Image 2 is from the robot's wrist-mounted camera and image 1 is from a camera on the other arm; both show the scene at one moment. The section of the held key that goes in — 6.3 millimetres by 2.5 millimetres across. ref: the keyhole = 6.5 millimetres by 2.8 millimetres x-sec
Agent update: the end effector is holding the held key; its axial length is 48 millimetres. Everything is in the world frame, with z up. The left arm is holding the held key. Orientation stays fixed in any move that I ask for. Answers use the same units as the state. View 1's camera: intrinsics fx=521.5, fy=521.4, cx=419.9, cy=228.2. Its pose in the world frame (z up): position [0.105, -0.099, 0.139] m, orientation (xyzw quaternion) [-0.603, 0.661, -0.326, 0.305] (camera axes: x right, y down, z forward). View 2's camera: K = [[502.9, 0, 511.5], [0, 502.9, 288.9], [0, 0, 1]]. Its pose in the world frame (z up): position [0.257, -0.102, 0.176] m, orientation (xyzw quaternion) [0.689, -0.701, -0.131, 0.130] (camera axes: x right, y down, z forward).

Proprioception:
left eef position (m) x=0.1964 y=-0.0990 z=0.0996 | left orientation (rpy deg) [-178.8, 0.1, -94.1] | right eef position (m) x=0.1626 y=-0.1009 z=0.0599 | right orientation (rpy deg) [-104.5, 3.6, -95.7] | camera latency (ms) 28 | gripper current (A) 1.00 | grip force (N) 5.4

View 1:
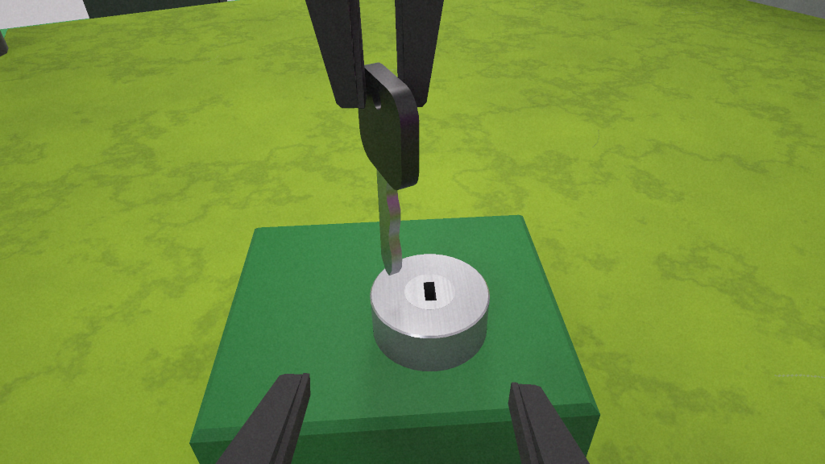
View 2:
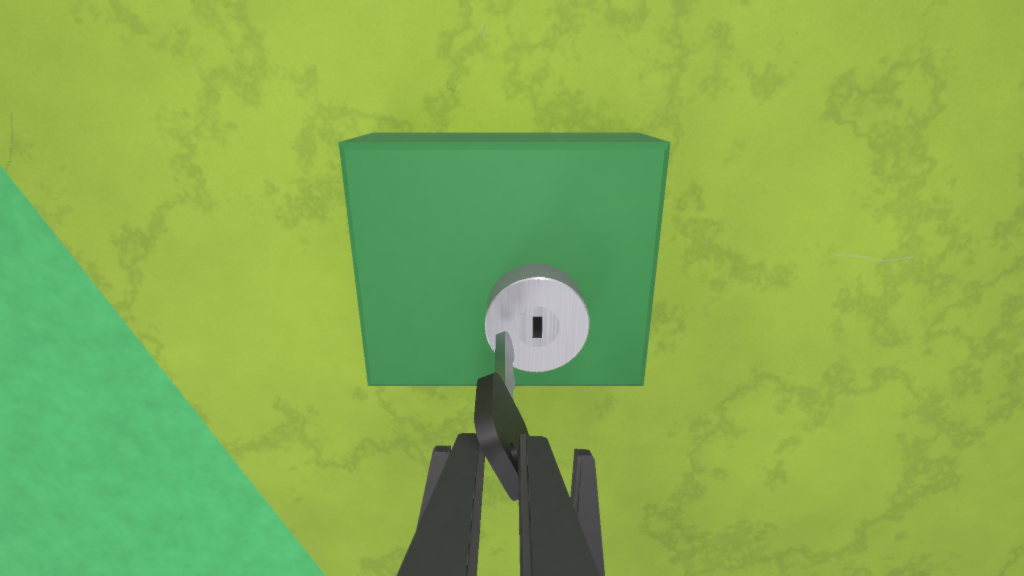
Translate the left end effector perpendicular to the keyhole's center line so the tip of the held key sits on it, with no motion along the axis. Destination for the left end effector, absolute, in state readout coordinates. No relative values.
x=0.1959 y=-0.1078 z=0.0996
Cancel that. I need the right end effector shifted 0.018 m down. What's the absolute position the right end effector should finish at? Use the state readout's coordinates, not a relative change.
x=0.1626 y=-0.1009 z=0.0419
